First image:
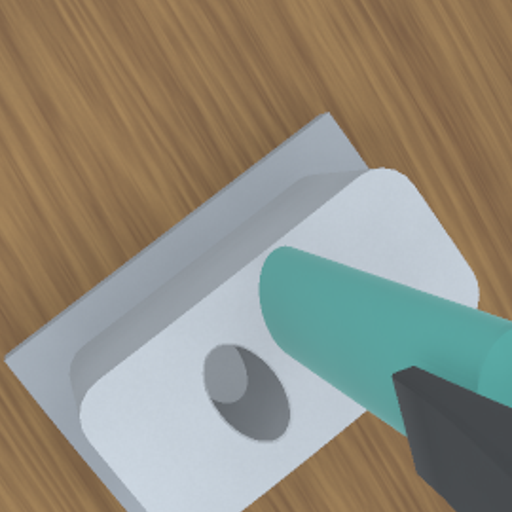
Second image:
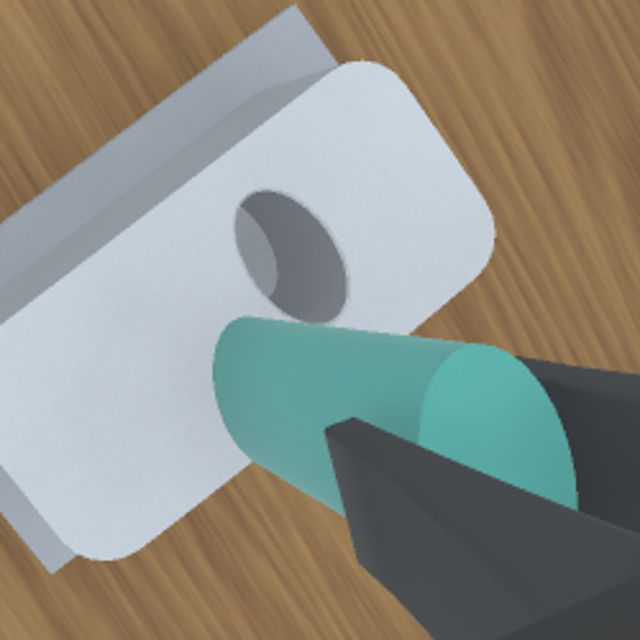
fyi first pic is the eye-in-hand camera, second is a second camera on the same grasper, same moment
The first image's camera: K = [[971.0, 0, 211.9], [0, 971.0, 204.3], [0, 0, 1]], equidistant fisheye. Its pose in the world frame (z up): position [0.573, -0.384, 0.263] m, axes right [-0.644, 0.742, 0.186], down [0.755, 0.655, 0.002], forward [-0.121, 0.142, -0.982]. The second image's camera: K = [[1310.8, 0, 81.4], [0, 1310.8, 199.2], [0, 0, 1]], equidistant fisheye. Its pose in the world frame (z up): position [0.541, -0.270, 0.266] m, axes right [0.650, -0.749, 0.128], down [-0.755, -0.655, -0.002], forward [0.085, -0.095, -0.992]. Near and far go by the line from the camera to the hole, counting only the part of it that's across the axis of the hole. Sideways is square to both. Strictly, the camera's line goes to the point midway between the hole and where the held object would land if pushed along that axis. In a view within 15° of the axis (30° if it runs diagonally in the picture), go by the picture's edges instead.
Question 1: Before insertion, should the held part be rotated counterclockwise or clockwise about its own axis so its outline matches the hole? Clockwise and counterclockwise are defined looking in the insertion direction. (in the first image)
Counterclockwise
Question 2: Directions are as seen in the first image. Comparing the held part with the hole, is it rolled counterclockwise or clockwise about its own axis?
Clockwise
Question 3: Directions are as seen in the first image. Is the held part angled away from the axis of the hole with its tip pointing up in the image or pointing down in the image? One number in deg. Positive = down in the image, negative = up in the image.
-2
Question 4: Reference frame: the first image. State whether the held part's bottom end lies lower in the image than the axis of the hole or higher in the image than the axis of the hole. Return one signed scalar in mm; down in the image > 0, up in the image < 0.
-21.4
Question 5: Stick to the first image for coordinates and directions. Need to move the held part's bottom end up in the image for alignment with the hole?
No
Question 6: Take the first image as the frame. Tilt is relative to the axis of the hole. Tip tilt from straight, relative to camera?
4° toward the camera.
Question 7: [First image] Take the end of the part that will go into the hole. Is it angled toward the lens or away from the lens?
Toward the lens
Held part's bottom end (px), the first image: (294, 303)
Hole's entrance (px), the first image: (248, 394)
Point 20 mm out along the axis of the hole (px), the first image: (271, 413)
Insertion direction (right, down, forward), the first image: [-0.19, 0.00, 0.98]
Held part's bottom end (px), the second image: (261, 392)
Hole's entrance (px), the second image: (293, 258)
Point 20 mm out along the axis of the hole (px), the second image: (331, 263)
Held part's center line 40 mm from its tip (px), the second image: (333, 419)
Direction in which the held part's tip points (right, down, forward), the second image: [-0.09, 0.06, 0.99]
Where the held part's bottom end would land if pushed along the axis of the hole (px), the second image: (246, 384)
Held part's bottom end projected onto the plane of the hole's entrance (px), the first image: (283, 299)
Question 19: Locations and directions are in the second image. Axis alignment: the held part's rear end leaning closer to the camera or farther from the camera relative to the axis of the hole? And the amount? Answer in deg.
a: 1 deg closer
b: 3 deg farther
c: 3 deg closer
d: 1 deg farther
c
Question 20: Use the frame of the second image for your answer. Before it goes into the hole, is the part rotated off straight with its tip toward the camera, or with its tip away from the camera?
It's rotated with its tip away from the camera.
